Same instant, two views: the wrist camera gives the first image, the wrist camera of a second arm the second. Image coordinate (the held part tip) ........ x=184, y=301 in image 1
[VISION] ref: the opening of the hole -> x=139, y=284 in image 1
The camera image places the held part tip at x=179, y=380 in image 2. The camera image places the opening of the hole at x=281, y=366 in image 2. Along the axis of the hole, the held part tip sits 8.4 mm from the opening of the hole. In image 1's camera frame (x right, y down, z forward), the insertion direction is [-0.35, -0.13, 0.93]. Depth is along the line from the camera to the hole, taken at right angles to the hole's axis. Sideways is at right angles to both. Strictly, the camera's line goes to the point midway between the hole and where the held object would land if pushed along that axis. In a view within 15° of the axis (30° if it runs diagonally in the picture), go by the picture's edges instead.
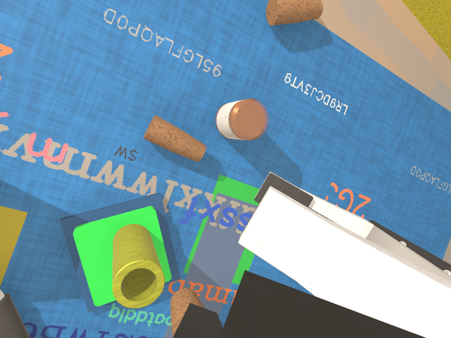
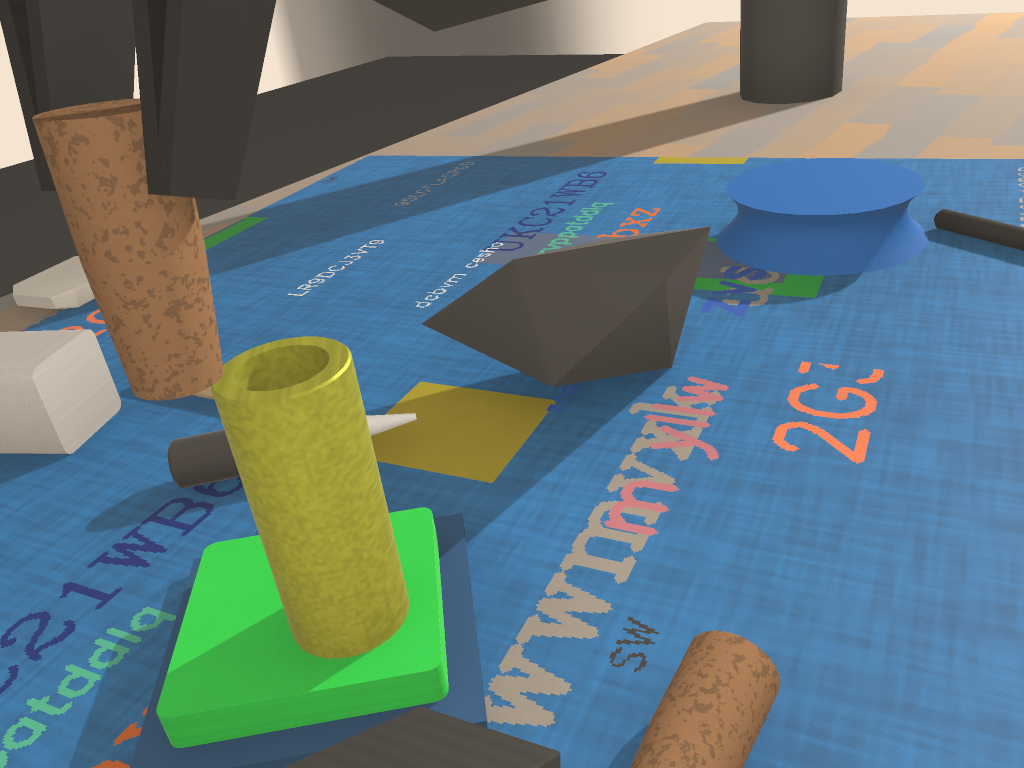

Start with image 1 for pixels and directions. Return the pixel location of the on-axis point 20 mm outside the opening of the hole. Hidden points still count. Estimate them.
x=143, y=310
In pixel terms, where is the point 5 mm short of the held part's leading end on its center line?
x=185, y=307
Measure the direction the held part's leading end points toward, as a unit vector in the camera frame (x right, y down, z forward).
[-0.30, -0.09, 0.95]
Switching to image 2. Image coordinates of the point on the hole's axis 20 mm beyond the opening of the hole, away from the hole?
x=248, y=251
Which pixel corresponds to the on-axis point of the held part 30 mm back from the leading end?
x=120, y=166
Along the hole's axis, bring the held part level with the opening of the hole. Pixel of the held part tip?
x=196, y=430
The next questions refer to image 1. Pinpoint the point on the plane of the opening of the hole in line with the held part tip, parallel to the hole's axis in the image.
x=180, y=292
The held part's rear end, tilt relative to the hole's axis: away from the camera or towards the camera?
towards
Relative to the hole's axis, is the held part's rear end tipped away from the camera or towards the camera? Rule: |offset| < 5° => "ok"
ok
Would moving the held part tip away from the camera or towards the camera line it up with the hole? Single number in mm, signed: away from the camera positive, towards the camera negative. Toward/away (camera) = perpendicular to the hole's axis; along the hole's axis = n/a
-11.0
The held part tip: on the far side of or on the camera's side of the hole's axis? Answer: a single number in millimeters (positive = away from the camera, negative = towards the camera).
11.0
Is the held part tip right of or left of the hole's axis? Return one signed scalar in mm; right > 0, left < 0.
16.3
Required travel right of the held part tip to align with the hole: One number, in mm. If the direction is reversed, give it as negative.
-16.3
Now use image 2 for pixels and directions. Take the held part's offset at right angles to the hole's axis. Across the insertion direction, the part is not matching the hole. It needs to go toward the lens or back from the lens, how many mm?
Back from the lens, 13.1 mm.
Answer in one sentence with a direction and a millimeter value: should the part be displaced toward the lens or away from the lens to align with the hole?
It should be displaced 13.1 mm away from the lens.
